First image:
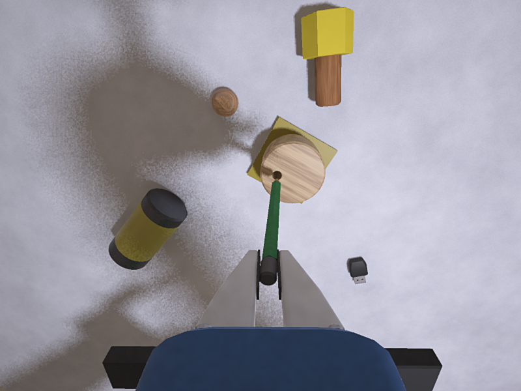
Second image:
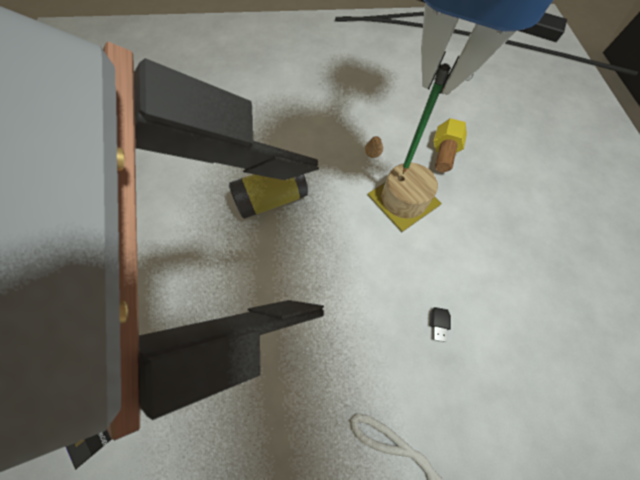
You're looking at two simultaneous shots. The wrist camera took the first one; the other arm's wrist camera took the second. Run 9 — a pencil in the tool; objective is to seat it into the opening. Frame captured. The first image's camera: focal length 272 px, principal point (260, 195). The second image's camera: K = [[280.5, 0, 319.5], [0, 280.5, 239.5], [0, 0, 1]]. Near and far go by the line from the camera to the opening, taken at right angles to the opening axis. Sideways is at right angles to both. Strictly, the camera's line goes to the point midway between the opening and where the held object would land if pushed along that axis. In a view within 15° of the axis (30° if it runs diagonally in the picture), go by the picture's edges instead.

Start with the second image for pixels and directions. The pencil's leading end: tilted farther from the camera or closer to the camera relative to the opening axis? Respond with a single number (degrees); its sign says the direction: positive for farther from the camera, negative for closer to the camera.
1
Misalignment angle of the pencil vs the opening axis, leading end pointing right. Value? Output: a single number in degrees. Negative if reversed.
1
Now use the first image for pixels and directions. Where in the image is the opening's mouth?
(277, 175)
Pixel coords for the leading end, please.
(276, 178)
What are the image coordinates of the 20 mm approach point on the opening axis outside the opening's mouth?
(276, 184)
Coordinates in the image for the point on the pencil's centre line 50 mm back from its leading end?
(274, 205)
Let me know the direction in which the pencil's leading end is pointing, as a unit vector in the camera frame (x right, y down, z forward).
[0.09, -0.41, 0.91]
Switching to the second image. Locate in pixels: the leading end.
(402, 174)
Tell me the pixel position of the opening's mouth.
(401, 178)
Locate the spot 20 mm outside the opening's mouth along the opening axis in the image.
(406, 166)
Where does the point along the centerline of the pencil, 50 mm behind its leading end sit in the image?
(416, 140)
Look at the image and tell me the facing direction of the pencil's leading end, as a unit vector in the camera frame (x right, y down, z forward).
[0.03, 0.40, 0.92]
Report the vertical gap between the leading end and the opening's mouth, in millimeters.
7.4 mm
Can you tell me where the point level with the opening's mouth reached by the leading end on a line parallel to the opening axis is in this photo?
(401, 178)
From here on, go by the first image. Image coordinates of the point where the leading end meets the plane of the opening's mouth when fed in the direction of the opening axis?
(277, 175)
